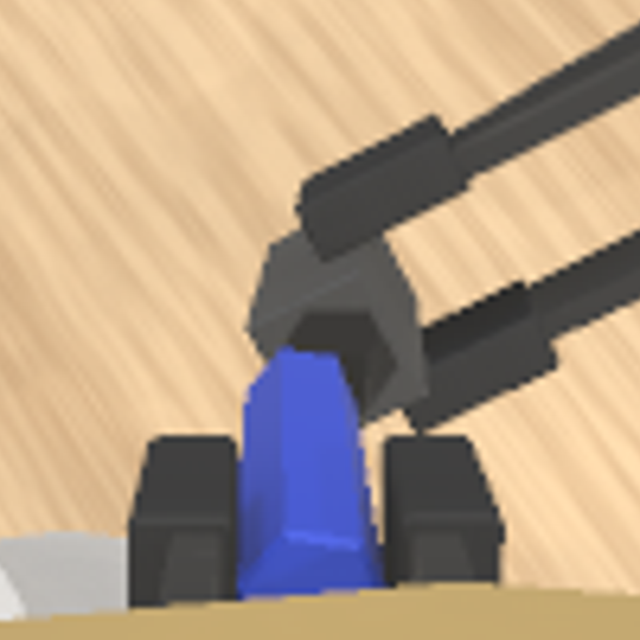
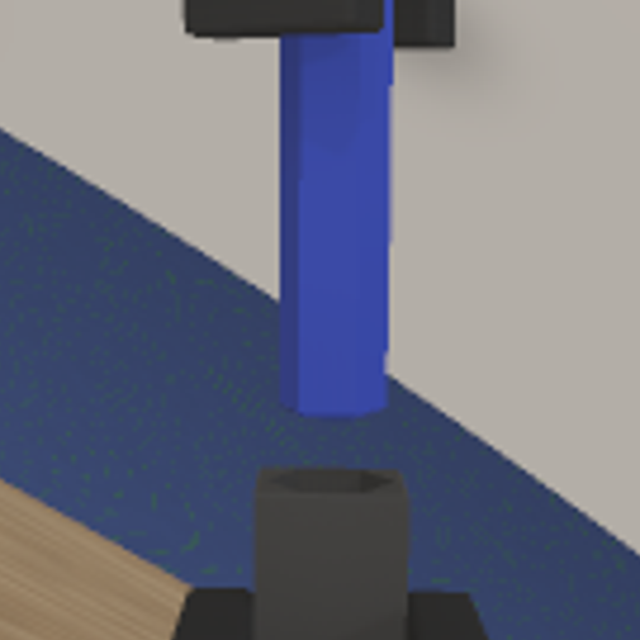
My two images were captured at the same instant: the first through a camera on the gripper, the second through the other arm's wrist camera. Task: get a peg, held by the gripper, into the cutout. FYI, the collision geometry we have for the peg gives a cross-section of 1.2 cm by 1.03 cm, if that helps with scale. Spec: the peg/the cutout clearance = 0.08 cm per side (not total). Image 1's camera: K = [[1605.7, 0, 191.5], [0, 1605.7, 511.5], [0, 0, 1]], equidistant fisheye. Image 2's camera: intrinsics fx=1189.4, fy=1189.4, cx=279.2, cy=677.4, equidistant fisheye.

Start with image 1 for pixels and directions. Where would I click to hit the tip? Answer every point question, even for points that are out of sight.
x=300, y=397
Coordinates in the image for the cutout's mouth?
x=336, y=362
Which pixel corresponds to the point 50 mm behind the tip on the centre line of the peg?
x=311, y=574
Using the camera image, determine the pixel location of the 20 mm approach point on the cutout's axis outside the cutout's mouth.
x=331, y=419
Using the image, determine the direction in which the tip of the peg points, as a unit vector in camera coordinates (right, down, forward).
[0.05, -0.34, 0.94]
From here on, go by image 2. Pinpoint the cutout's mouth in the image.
x=330, y=480
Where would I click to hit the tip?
x=332, y=409
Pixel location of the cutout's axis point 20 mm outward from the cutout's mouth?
x=333, y=296
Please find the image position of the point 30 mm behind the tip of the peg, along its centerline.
x=334, y=138
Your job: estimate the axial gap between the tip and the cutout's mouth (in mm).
7.2 mm
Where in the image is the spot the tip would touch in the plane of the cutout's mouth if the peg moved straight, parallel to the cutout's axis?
x=331, y=472
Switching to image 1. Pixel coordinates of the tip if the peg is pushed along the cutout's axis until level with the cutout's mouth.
x=303, y=378
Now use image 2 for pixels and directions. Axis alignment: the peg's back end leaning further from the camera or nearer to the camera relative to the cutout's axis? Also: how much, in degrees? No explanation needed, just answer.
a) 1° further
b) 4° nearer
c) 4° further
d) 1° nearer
b
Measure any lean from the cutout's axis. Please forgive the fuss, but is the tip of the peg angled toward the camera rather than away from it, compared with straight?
No
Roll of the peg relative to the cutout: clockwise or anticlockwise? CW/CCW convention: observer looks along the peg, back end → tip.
Clockwise
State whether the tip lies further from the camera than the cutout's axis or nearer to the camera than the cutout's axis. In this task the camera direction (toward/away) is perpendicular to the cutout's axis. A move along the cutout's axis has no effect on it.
Further
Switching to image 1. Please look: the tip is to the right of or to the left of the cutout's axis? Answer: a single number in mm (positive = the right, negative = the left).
-3.4
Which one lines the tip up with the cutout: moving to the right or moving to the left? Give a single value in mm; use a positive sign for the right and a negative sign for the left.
3.4
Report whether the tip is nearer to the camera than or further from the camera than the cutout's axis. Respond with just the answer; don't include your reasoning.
Further
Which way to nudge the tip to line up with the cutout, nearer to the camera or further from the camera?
Nearer
